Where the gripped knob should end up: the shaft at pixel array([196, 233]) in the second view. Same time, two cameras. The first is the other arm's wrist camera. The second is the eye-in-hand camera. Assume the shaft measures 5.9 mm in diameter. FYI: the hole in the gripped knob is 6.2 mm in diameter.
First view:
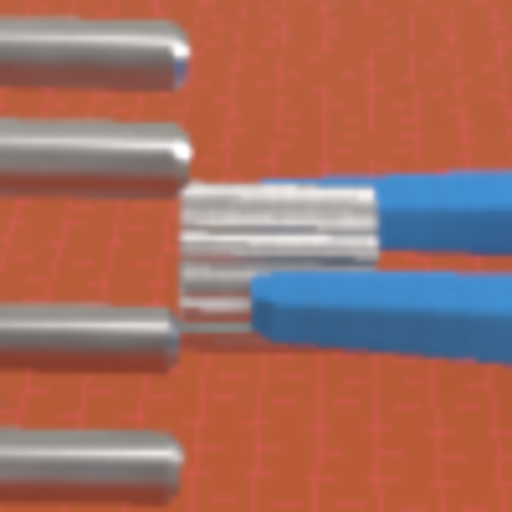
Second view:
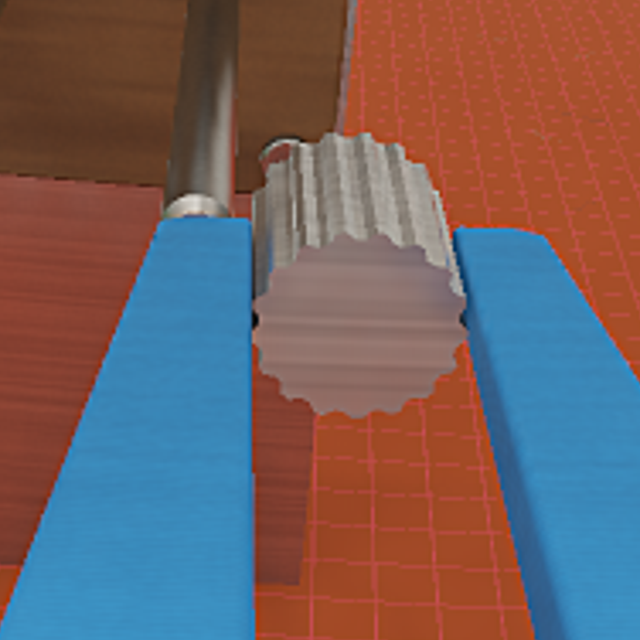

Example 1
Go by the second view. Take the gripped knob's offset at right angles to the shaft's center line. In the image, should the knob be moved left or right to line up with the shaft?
Left
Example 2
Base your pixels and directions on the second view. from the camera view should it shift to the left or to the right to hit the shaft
to the left
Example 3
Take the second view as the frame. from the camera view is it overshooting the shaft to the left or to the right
to the right
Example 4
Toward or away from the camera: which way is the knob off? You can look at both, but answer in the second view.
Toward the camera
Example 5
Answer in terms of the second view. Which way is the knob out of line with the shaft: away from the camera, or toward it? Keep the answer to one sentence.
It is out of line toward the camera.
